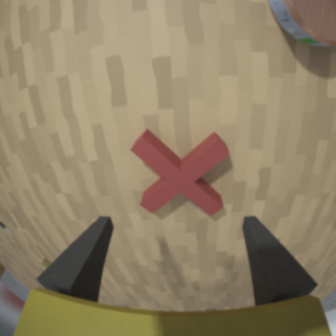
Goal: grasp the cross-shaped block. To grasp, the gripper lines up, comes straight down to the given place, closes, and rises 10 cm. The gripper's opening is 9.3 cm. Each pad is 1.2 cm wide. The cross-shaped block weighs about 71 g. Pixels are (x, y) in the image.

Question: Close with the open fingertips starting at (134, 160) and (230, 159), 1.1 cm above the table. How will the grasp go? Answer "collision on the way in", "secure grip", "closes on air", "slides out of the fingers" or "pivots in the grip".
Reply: secure grip
